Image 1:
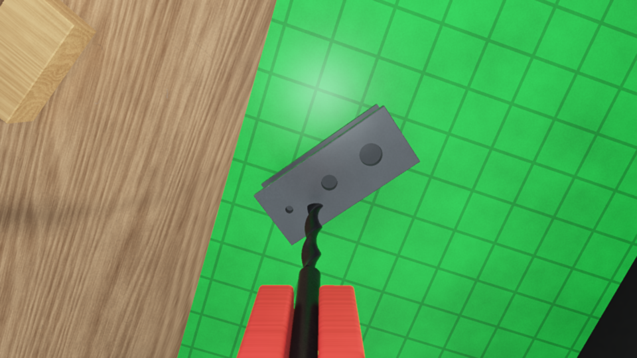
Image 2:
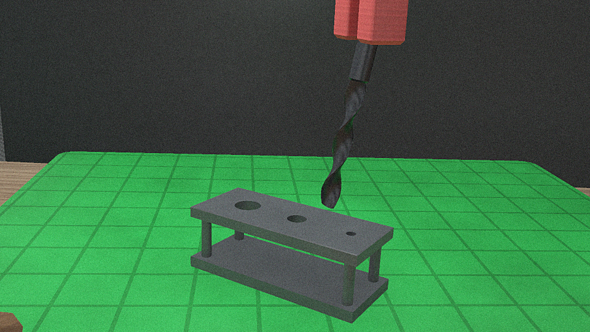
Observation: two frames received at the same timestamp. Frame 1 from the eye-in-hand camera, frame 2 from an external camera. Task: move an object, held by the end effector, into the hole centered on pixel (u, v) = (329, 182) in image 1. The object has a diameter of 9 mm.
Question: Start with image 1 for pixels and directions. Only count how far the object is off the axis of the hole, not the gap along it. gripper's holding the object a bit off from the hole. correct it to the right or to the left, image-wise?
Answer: to the right
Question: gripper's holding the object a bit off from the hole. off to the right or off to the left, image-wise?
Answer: to the left
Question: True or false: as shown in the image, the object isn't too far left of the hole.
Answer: False
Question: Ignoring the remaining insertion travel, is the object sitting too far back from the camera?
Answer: Yes.
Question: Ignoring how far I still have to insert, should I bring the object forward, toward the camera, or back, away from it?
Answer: I should bring it forward.
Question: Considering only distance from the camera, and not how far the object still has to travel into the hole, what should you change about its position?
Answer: Move it closer to the camera
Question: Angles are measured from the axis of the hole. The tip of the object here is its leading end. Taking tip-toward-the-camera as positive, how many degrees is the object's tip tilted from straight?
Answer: 10 degrees
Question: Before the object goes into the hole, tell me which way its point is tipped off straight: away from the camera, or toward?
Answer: Toward
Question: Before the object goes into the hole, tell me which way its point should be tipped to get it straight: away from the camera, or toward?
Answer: Away
